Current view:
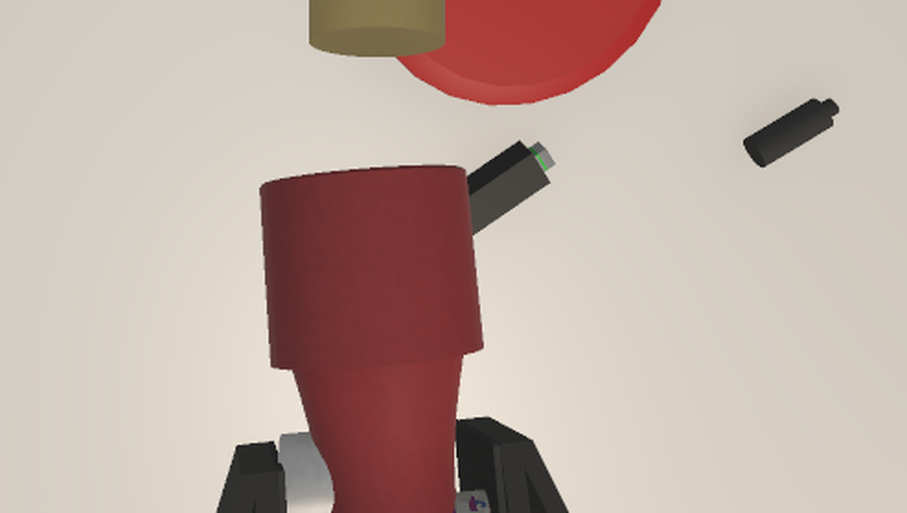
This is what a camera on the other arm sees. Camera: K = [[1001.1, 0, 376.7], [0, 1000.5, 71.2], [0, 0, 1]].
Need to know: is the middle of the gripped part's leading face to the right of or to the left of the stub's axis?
left
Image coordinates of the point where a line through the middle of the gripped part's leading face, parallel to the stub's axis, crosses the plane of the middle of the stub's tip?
(363, 59)
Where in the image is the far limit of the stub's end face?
(376, 57)
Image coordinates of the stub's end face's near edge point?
(377, 26)
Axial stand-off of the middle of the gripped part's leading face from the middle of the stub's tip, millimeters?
10.6 mm
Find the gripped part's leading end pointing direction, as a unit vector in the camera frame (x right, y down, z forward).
[-0.08, -0.98, 0.18]
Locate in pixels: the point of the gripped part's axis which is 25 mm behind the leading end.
(387, 478)
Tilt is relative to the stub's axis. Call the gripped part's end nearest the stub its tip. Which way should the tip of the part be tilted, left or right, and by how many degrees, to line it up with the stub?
Right, 4.8 degrees
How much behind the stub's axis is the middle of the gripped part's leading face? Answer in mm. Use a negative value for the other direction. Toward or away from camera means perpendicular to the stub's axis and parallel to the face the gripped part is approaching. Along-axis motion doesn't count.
6.5
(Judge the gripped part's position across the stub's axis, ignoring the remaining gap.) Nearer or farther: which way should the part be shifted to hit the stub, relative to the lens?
Nearer
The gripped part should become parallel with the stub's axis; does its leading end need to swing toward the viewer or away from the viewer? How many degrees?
away, 0.7°
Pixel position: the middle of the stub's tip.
(377, 43)
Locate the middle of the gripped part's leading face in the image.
(362, 177)
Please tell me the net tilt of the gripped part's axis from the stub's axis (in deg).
4.9°
